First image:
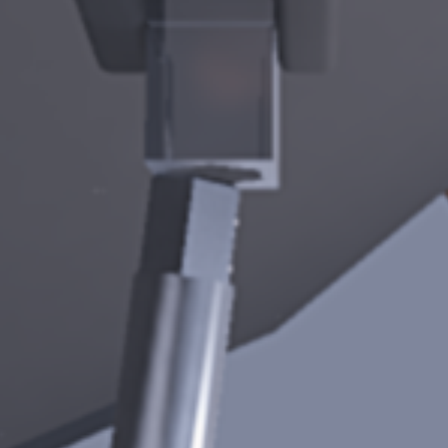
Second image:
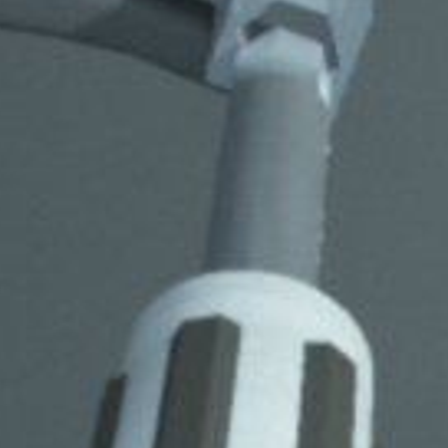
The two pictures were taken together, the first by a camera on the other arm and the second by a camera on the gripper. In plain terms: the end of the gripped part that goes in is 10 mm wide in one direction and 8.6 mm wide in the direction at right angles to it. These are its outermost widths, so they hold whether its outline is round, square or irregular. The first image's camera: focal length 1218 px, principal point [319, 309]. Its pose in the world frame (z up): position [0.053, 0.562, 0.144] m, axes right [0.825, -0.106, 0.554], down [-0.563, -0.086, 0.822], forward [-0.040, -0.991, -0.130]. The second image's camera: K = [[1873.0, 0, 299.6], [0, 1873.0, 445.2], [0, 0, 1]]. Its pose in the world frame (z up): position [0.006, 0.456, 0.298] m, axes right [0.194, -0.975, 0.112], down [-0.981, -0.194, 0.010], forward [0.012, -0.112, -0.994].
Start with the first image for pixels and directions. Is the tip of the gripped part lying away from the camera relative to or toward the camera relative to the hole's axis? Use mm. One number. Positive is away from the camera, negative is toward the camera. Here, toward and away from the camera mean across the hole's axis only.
0.3
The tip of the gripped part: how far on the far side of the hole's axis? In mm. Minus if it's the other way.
0.3
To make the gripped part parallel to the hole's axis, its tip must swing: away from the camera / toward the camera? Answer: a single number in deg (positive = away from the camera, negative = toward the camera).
1
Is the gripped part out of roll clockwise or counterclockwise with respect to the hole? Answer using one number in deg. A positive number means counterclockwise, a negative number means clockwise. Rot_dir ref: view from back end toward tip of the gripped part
-4
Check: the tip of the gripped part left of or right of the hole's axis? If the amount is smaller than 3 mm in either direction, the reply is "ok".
ok
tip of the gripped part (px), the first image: [196, 181]
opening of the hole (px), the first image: [215, 175]
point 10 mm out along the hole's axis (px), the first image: [214, 274]
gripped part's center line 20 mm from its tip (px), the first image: [170, 380]
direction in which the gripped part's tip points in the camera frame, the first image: [0.12, -0.99, 0.08]
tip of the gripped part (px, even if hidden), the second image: [283, 67]
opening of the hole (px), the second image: [288, 48]
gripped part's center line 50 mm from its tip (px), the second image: [247, 376]
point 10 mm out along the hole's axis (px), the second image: [286, 88]
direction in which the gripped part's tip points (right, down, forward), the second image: [0.05, -0.65, 0.76]
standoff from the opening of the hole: 0.6 mm
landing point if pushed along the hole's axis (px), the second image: [283, 65]
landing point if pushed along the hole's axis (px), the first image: [196, 175]
